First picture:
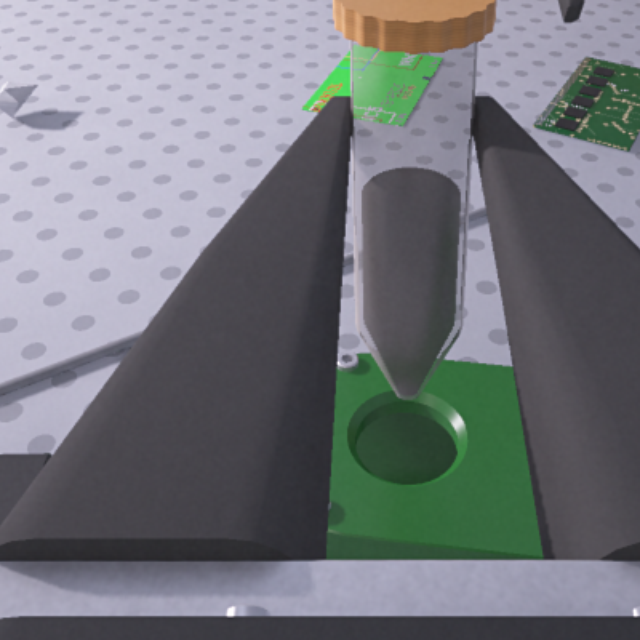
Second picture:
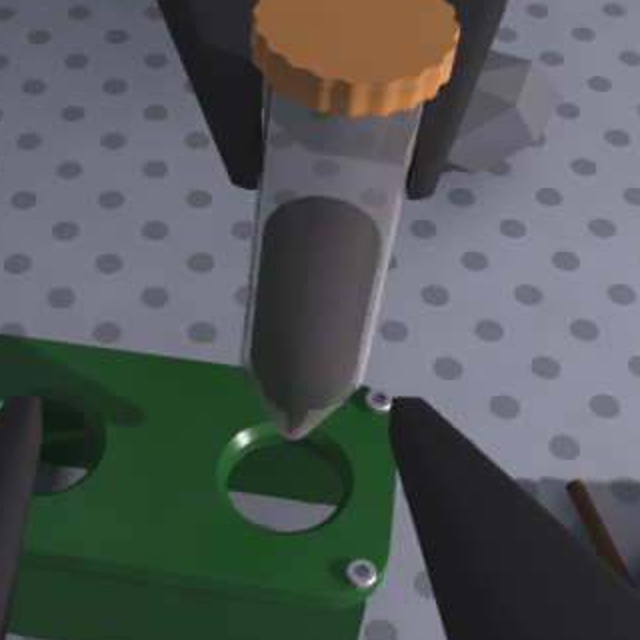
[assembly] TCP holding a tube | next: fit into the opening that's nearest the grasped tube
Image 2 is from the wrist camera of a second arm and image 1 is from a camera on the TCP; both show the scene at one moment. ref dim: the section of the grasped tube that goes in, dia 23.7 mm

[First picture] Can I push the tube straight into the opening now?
No. Move the tube 1.2 mm farther from the camera. Then guide it straight in.
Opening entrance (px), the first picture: x=407, y=434
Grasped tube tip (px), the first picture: x=407, y=390
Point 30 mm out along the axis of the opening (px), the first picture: x=412, y=338
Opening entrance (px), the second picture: x=285, y=476
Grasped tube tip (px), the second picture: x=292, y=428
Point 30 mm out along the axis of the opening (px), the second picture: x=295, y=388
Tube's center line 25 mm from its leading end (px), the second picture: x=304, y=348
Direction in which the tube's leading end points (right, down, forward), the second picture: [-0.02, 0.63, 0.77]
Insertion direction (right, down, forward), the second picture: [0.00, 0.62, 0.78]
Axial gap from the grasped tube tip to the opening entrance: 15.5 mm
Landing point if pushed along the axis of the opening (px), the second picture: x=287, y=471
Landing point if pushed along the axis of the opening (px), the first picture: x=405, y=438

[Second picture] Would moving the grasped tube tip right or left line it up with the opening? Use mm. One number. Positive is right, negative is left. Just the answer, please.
-0.3

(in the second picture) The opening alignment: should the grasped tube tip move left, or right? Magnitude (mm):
0.3 mm left

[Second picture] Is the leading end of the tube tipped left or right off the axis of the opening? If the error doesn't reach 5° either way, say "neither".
neither
